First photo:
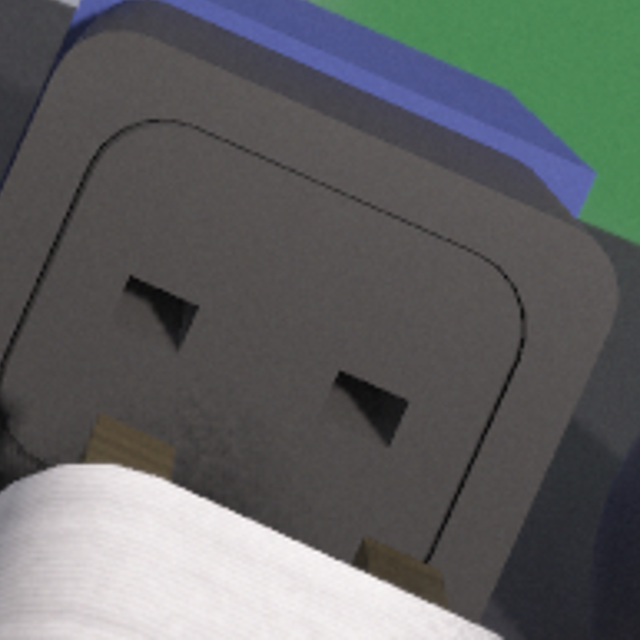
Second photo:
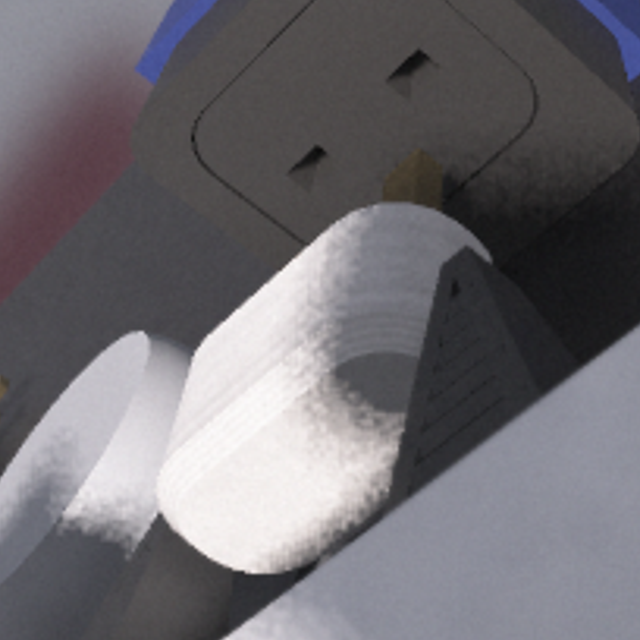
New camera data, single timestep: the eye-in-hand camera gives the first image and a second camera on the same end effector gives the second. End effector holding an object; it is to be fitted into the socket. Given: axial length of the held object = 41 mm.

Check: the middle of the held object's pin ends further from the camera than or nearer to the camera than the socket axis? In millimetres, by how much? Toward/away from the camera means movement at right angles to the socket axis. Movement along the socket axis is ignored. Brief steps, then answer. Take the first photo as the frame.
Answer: The first photo: leading end at [259, 510], socket at [258, 361]
The second photo: leading end at [355, 221], socket at [362, 123]
Let g be the gap along the axis, d the offset away from the first photo's camera, and s the offset to the right in the first photo
s ≈ -0.3 mm
In the first photo it looks 10.5 mm out along the axis: 0.39 g + 0.92 d = 10.5
In the second photo it looks 12.5 mm out along the axis: 0.5 g + 0.12 d - 0.86 s = 12.5
Solving: g = 24.2 mm, d = 1.2 mm
Final answer: Further, 1.2 mm
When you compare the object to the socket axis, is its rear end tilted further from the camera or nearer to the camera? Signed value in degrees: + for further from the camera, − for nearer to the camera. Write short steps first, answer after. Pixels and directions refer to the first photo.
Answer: If it were straight, the object would be seen about 28° from end-on
It's seen about 29° from end-on
Its rear end leans 29 - 28 = 1° further from the camera, so its leading end points nearer to the camera
Final answer: +1
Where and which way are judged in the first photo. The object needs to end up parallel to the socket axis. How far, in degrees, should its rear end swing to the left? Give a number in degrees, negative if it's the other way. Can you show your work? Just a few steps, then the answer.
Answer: Leading end at [259, 510]
10 mm back along its center line: [257, 592]
If it were straight, that would be at [260, 590]
The difference has a component of 3.8 px to the left
At about 14.66 px/mm, that's 3.8 / 14.66 = 0.3 mm
Its rear end leans asin(0.3 / 10) = 2° that way, so its leading end points to the right
Final answer: -2
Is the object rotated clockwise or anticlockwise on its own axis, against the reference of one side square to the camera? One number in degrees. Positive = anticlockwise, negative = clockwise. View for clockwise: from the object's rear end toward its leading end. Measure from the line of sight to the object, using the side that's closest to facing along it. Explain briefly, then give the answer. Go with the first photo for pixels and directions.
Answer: Across its leading end, its midline runs from [90, 432] to [429, 589]
Square to the camera, that would run from [74, 501] to [445, 520]
So it's rolled about 23° clockwise
Final answer: -23
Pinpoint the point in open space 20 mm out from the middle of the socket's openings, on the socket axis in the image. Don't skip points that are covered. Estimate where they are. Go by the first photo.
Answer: [261, 467]
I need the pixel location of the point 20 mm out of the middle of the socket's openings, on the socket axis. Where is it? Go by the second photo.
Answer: [349, 198]
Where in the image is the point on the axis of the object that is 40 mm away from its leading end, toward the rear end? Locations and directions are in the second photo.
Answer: [322, 461]
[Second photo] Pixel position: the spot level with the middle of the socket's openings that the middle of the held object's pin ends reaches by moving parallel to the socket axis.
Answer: [370, 127]
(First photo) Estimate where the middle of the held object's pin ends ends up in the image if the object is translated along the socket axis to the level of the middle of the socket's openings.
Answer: [255, 374]
